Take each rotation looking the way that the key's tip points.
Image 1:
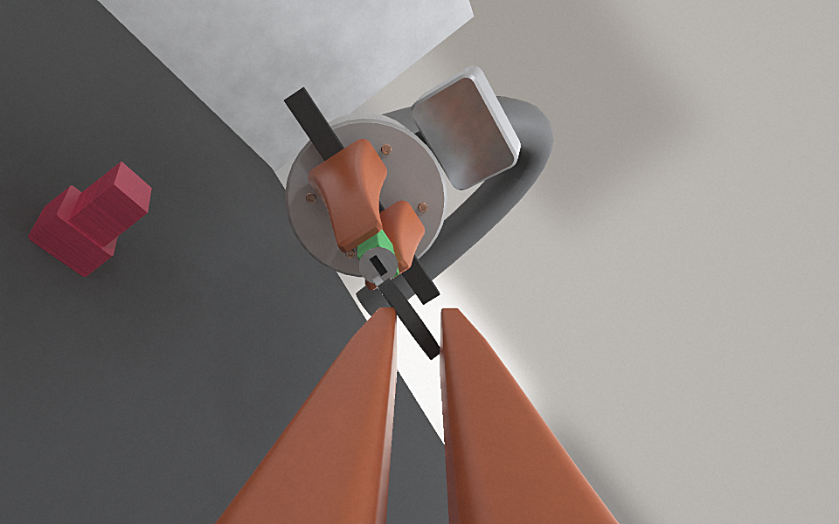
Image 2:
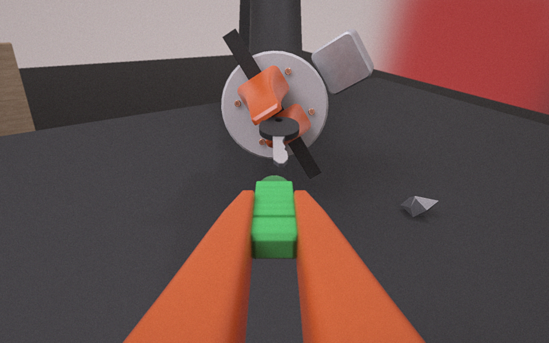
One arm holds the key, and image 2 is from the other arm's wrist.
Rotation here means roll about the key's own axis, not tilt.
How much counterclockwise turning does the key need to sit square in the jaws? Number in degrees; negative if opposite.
-33

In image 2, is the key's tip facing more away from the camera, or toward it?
toward

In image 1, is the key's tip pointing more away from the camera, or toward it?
away
